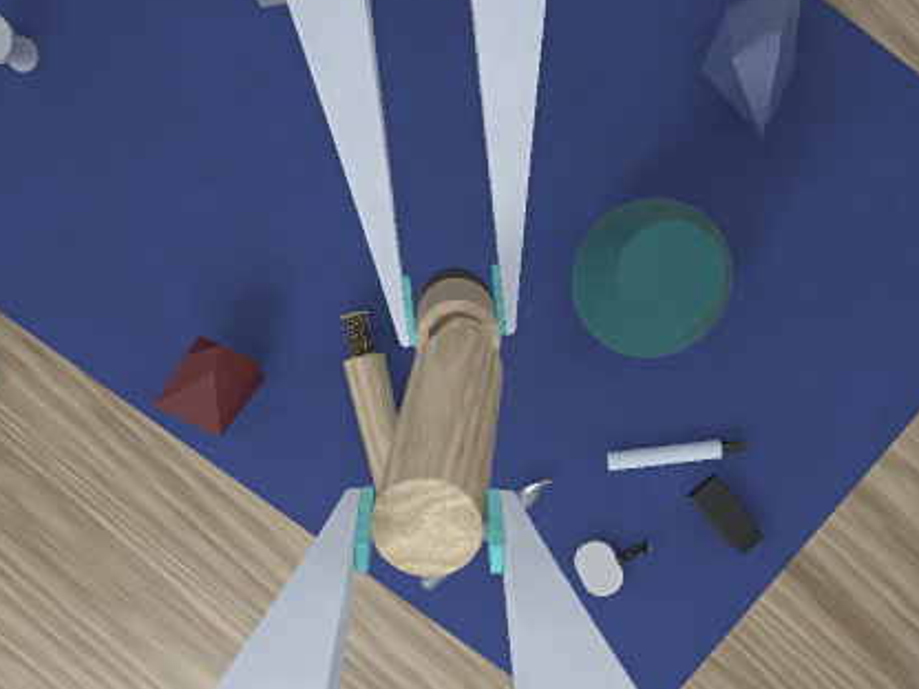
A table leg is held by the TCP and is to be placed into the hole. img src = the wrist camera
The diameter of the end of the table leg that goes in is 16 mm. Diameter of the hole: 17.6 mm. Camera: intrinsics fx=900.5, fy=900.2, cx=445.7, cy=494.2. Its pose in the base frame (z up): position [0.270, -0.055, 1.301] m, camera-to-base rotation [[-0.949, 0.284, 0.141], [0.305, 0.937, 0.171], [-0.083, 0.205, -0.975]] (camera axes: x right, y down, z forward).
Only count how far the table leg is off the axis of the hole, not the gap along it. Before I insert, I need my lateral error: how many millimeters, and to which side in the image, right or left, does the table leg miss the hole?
1.7 mm, right

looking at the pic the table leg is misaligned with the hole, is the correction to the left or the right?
to the left

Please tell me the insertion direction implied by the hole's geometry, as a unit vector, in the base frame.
[0.00, -0.29, -0.96]

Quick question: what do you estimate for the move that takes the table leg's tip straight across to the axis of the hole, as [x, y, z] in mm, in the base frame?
[2.2, 2.0, -0.6]

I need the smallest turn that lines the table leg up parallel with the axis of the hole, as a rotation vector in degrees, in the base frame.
[-2, -5, 1]

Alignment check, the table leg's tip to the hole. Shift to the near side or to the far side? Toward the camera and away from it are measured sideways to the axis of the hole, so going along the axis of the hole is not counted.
Far side

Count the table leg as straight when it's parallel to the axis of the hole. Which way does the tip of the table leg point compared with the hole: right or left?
Right

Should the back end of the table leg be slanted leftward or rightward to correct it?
It should be slanted rightward.

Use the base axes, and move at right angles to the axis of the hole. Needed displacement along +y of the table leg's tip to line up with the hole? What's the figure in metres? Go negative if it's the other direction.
0.0020

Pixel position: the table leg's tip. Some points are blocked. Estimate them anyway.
(463, 344)

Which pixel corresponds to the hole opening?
(457, 341)

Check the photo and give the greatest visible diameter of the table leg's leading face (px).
51 px

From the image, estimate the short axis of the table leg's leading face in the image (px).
49 px

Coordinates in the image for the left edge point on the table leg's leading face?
(438, 345)

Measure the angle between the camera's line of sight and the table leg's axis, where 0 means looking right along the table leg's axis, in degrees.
18 degrees

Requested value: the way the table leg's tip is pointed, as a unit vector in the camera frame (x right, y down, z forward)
[0.08, -0.46, 0.88]

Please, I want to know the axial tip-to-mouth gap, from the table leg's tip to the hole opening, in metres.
0.0100 m

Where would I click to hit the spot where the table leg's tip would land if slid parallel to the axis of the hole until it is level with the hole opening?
(462, 332)

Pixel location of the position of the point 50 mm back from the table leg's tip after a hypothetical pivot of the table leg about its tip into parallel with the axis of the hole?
(469, 413)

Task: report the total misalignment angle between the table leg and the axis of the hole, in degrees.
5 degrees
